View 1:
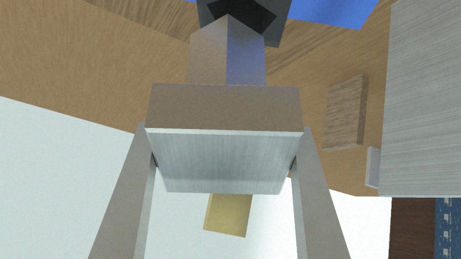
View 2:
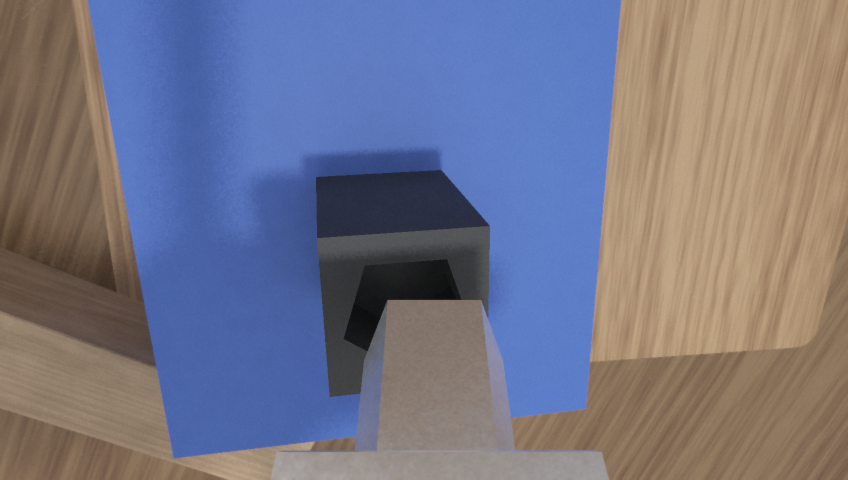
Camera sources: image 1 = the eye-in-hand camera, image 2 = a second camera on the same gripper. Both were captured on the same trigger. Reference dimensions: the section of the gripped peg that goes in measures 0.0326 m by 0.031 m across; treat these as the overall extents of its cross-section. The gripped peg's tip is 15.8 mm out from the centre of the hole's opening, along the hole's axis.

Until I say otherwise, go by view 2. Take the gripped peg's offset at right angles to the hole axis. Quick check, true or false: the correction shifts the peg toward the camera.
True

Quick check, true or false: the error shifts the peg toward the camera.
False

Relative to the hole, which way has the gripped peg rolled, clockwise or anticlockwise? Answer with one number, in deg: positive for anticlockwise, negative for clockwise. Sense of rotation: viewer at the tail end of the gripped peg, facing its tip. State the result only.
1

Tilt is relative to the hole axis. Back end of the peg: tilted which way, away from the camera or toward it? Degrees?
Away from the camera, 14°

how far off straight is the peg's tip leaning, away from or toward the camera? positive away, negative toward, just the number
-14°

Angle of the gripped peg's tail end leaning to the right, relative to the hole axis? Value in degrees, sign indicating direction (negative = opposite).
-14

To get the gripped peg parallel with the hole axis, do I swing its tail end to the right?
yes
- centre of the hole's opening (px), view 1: (241, 17)
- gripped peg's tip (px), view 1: (226, 44)
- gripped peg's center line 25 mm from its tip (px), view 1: (225, 86)
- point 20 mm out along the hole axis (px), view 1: (233, 54)
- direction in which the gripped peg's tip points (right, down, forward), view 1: [0.01, -0.84, 0.54]
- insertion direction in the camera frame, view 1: [0.19, -0.94, 0.27]
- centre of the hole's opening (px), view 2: (407, 313)
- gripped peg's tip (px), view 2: (433, 344)
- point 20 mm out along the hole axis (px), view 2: (420, 353)
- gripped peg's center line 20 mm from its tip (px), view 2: (434, 417)
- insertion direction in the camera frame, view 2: [-0.17, -0.33, 0.93]
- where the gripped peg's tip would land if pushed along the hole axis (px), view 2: (422, 314)
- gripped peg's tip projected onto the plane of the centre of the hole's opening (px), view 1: (233, 15)

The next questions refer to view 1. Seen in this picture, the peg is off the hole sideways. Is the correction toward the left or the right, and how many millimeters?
Toward the right, 3.7 mm

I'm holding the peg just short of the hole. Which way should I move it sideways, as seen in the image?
Right.
